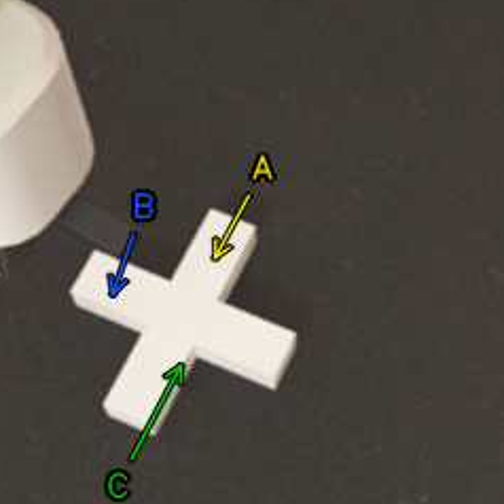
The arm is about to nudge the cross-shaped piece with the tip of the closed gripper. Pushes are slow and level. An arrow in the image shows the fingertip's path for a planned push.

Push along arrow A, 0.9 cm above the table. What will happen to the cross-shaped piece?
It slides along with almost no turn.
